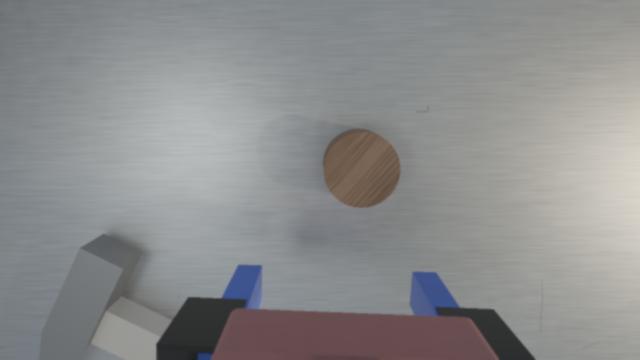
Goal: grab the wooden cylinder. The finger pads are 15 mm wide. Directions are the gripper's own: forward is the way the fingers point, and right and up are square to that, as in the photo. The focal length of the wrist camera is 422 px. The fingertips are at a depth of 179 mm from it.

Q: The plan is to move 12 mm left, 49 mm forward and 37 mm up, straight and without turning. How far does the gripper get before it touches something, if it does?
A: About 42 mm

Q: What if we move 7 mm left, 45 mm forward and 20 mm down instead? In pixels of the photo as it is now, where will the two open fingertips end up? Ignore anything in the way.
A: [260, 280] and [377, 285]

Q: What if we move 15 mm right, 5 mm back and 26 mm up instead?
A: [299, 228] and [456, 234]

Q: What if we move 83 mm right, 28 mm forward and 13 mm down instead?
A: [436, 289] and [563, 294]
